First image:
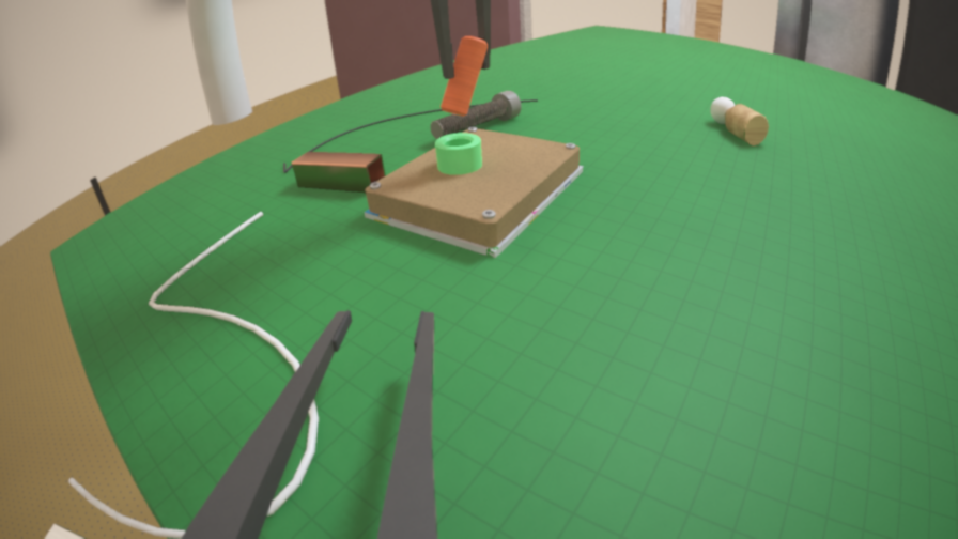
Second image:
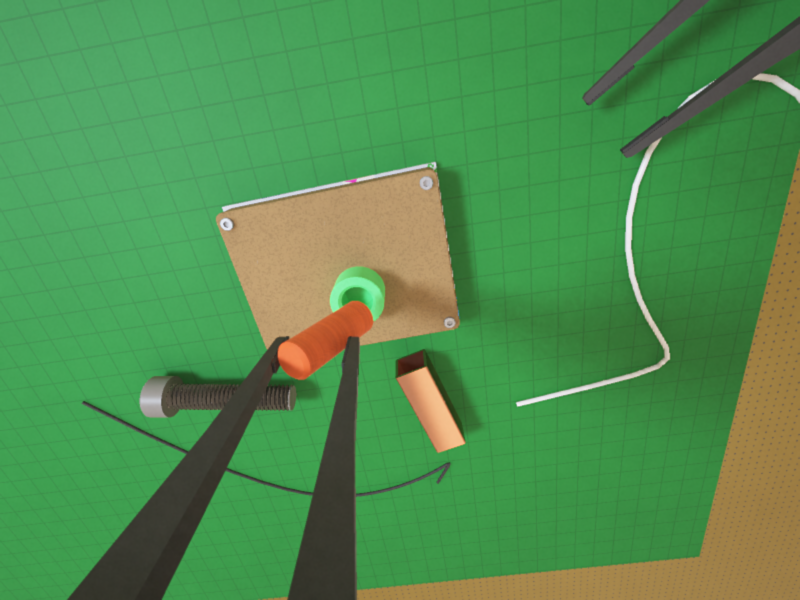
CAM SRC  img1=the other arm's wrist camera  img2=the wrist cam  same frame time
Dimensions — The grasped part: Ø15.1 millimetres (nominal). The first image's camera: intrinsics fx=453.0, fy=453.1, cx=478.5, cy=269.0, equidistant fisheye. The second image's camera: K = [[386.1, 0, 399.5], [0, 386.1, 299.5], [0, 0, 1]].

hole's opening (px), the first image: (457, 140)
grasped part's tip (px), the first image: (452, 113)
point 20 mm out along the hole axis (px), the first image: (454, 107)
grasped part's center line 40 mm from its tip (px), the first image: (473, 46)
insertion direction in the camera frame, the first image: [0.06, 0.80, 0.60]
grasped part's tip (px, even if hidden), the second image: (360, 315)
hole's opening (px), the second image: (357, 302)
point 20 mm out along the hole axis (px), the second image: (352, 321)
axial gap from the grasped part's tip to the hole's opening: 17.9 mm
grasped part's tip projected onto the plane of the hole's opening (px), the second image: (364, 298)
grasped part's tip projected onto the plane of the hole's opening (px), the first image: (455, 143)
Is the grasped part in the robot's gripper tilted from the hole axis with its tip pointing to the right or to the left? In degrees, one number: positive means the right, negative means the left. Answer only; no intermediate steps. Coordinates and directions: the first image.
-21
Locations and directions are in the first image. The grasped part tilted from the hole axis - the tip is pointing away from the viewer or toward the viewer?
toward
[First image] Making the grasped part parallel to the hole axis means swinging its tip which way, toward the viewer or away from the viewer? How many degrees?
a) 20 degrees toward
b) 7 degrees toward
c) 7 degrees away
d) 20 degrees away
d
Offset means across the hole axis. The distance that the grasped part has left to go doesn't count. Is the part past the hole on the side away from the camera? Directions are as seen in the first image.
No
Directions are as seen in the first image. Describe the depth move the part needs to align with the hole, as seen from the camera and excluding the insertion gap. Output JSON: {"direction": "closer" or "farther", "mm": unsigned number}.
{"direction": "farther", "mm": 3.9}
